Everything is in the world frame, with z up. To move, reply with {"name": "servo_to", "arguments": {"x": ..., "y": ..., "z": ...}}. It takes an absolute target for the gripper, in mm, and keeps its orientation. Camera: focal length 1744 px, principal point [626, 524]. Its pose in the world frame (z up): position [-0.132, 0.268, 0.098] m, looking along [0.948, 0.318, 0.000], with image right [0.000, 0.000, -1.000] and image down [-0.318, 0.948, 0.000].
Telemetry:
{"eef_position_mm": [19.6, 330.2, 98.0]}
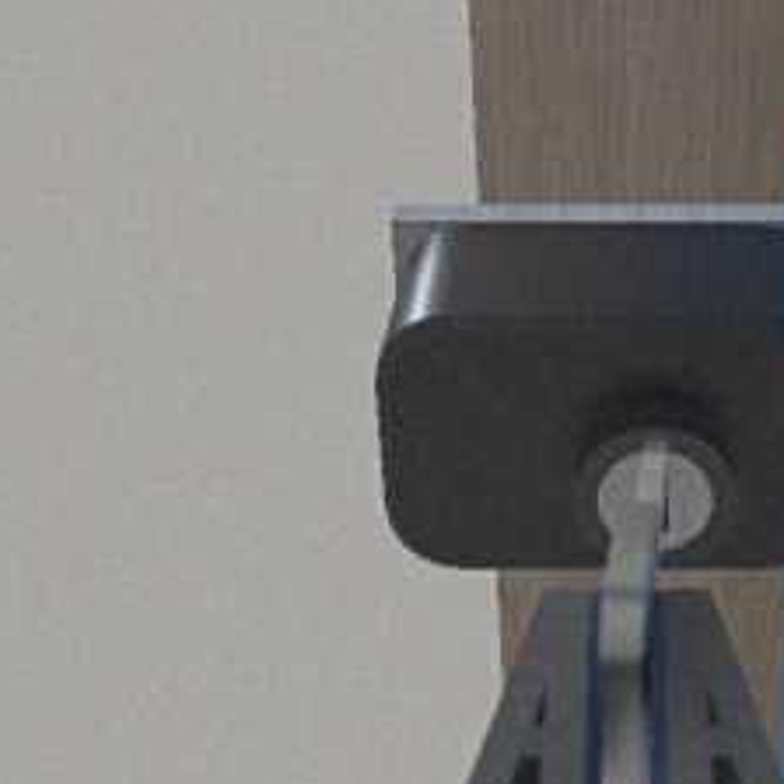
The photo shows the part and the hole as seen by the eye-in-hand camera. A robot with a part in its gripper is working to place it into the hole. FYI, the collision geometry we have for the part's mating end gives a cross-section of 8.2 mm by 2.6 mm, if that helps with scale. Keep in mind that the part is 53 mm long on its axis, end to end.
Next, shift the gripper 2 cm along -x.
{"name": "servo_to", "arguments": {"x": -0.4, "y": 330.2, "z": 98.0}}
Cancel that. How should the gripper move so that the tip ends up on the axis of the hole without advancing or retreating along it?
{"name": "servo_to", "arguments": {"x": 22.5, "y": 343.1, "z": 97.9}}
